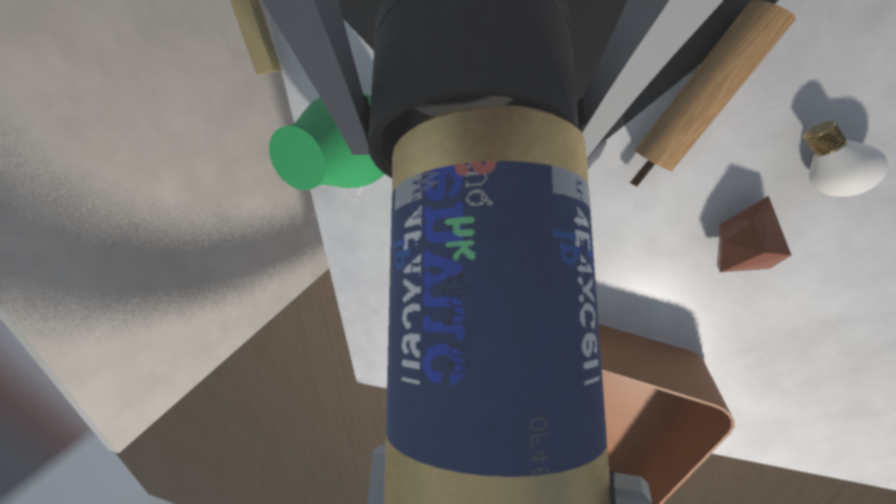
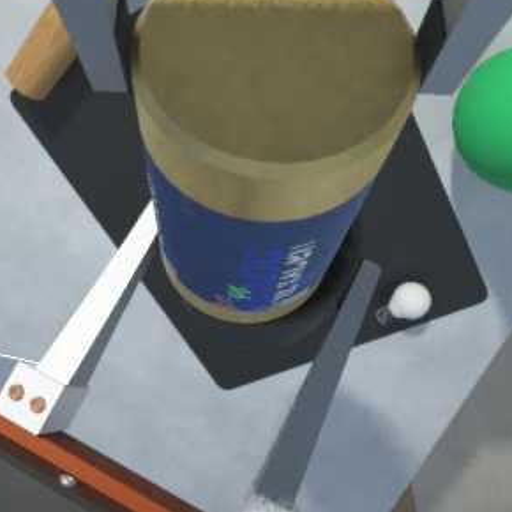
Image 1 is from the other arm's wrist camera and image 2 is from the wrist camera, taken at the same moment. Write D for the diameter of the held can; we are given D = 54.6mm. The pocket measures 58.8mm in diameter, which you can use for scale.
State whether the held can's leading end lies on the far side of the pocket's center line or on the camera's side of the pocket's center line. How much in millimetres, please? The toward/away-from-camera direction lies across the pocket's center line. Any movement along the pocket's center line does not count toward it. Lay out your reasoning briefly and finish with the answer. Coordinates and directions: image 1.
Image 1: leading end at (486, 155), pocket at (471, 158)
Image 2: leading end at (244, 244), pocket at (265, 229)
Let g be the gap along the axis, d the offset away from image 1's camera, and s the offset to the right in image 1
s ≈ 4.5 mm
In image 1 it looks -0.9 mm out along the axis: 0.89 g + 0.46 d - 0.01 s = -0.9
In image 2 it looks -6.2 mm out along the axis: 0.38 g + 0.91 d + 0.13 s = -6.2
Solving: g = 3.7 mm, d = -9.0 mm
Answer: camera's side, 9.0 mm
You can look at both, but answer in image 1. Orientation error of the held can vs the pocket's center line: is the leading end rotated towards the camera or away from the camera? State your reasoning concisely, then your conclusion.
If it were straight, the held can would be seen about 62° from end-on
It's seen about 65° from end-on
Its tail end leans 65 - 62 = 3° away from the camera, so its leading end points towards the camera
Answer: towards
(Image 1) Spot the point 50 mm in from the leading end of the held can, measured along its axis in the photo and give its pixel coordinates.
(490, 327)
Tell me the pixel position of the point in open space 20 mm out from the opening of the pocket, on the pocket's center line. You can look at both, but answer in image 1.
(472, 217)
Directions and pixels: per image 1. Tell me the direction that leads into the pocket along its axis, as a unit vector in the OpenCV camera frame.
[0.01, -0.98, 0.20]
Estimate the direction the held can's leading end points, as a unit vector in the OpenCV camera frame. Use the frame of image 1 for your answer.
[0.00, -0.99, 0.16]
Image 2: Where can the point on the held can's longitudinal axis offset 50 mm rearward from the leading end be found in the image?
(256, 165)
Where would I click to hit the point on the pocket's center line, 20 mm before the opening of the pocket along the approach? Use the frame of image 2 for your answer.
(271, 205)
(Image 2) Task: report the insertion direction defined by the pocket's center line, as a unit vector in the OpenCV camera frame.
[0.01, 0.34, 0.94]
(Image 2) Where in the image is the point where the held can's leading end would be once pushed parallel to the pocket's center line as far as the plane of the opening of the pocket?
(243, 248)
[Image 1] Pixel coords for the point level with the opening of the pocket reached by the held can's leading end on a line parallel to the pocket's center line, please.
(486, 143)
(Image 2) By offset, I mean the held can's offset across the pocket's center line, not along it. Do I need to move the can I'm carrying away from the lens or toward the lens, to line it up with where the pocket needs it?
I need to move it away from the lens.
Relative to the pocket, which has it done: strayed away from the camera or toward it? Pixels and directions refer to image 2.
toward
